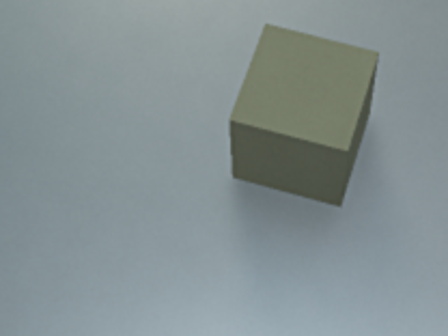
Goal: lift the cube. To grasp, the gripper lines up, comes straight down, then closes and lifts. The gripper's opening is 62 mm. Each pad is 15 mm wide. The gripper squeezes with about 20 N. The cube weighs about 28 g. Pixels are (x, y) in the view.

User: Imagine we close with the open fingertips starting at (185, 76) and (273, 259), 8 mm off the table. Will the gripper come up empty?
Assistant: Yes.
